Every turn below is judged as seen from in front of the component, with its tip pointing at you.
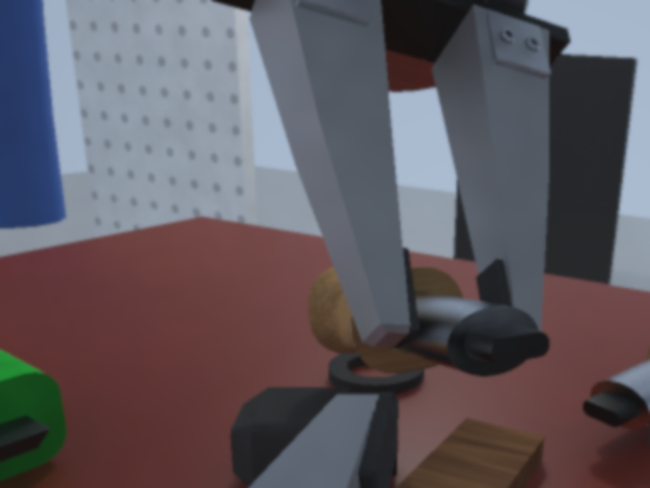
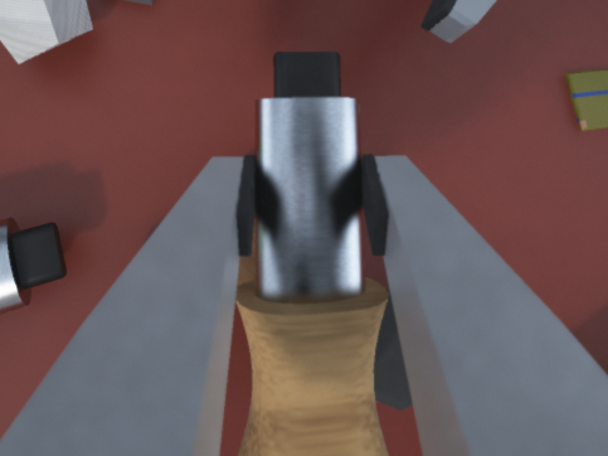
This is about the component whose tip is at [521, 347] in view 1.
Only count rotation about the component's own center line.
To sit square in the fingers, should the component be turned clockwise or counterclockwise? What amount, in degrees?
Clockwise, 10.2 degrees

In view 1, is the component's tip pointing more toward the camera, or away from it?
Toward

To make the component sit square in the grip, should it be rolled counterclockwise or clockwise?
Clockwise
